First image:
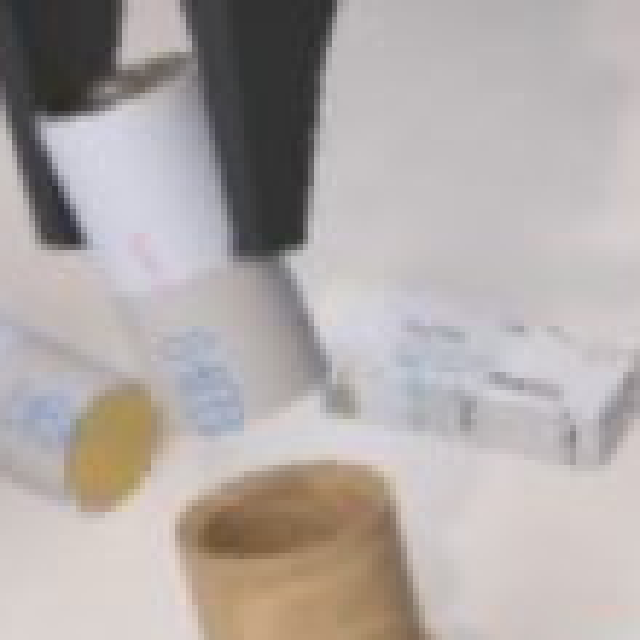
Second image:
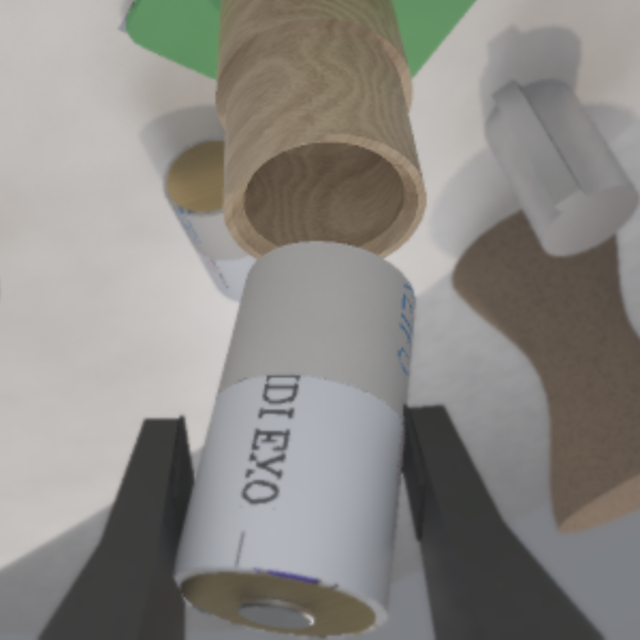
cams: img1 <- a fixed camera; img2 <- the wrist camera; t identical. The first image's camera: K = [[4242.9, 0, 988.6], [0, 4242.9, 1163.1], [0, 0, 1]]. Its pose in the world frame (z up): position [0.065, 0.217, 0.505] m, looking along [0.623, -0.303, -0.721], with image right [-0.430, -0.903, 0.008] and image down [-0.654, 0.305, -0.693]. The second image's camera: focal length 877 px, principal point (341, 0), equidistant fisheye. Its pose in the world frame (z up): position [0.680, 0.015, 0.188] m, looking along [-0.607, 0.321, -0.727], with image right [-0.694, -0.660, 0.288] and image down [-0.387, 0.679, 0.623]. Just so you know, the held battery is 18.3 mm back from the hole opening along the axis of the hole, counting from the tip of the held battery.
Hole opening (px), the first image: (283, 510)
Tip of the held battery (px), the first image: (252, 400)
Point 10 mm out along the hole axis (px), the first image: (268, 450)
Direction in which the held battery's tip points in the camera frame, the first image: [0.31, 0.83, 0.47]
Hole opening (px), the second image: (325, 210)
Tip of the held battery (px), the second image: (330, 296)
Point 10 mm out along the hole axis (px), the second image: (329, 255)
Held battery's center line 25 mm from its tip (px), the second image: (306, 437)
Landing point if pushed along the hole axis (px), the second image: (322, 210)
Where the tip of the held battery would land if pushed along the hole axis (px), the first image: (280, 509)

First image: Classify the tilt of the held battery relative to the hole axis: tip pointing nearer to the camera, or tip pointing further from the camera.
Nearer

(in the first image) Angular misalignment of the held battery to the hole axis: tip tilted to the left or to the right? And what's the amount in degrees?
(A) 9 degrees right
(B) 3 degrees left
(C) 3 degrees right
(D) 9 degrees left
A

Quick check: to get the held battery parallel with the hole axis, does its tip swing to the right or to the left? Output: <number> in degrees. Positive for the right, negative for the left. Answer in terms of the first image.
-9

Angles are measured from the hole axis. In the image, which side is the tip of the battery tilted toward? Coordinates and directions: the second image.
Right

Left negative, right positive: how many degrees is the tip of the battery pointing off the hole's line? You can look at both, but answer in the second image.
12°
